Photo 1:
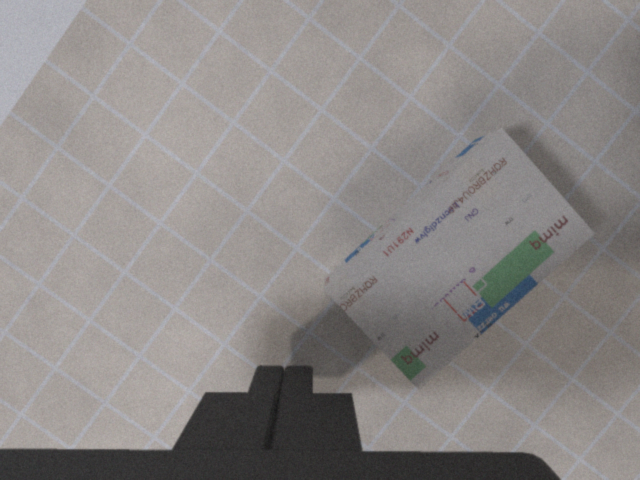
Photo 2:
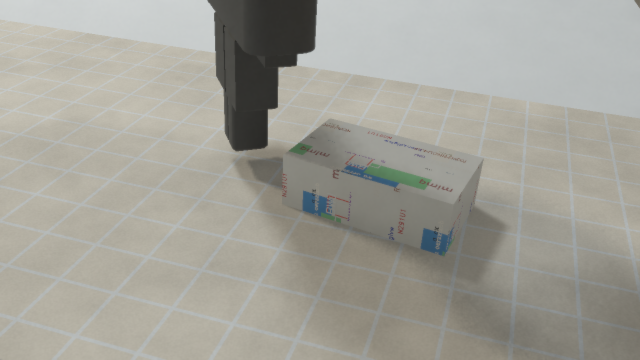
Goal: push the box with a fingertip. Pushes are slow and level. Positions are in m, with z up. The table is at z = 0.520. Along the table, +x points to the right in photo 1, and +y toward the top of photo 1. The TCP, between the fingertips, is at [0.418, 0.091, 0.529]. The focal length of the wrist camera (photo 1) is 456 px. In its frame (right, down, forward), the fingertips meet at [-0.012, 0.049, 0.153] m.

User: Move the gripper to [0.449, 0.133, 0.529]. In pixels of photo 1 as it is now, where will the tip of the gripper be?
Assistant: [378, 263]

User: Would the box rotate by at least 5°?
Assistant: Yes

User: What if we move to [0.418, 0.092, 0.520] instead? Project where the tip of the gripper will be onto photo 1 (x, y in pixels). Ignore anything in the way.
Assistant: [286, 374]
